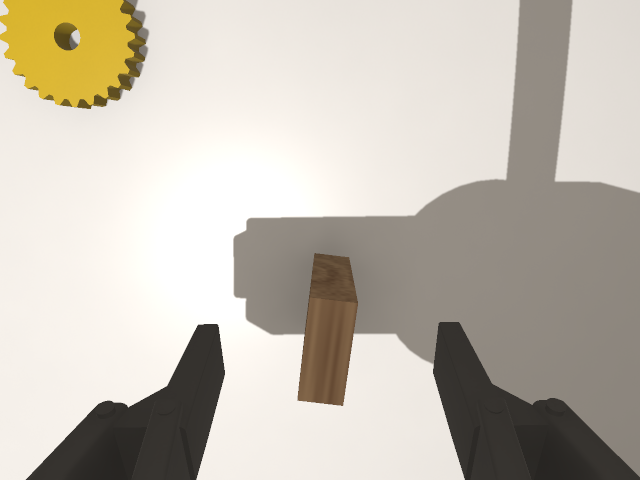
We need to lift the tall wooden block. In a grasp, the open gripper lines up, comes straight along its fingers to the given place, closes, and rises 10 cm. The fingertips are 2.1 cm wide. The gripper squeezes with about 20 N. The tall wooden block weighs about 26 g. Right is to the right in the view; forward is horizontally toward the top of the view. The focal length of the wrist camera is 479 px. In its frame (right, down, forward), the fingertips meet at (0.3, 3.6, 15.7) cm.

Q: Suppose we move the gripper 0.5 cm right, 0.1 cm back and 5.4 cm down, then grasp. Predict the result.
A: It's held firmly, and lifts cleanly.

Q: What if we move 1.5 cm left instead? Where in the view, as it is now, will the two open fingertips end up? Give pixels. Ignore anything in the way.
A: (177, 349) and (390, 348)

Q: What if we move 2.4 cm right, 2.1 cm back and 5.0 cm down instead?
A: (302, 345) and (462, 343)
